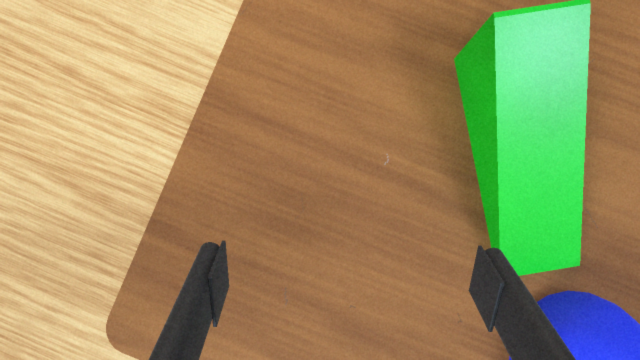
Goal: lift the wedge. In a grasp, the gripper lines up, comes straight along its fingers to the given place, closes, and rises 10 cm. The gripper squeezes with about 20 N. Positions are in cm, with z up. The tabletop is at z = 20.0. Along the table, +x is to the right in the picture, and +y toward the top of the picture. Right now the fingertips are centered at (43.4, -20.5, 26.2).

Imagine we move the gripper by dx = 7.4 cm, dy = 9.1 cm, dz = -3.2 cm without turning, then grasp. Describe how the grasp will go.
It's held firmly, and lifts cleanly.

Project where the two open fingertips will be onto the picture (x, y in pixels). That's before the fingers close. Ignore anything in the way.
(442, 17) and (624, 21)

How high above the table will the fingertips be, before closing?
2.9 cm
